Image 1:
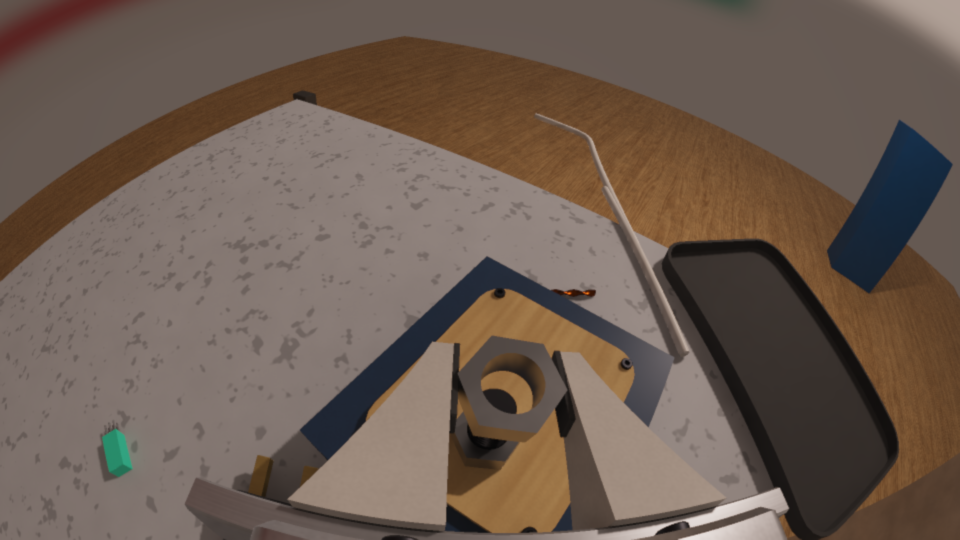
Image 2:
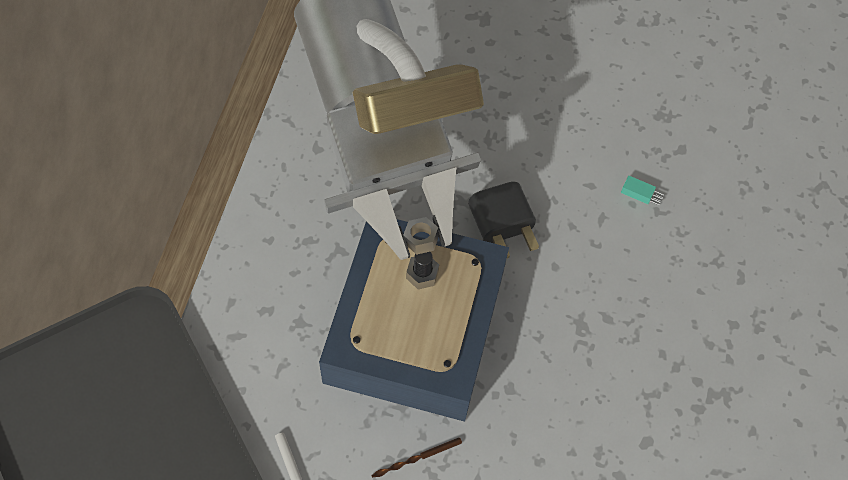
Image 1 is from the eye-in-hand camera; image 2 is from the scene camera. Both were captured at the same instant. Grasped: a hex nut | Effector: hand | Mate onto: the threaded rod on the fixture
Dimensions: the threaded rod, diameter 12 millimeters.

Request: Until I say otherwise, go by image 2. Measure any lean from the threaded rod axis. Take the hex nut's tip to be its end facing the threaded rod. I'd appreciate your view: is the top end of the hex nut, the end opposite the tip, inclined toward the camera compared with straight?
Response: No
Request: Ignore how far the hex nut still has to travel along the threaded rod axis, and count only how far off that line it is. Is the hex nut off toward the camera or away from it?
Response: away
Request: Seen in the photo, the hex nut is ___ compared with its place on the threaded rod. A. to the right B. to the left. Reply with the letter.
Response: B
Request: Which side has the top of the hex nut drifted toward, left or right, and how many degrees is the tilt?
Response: Left, 5°
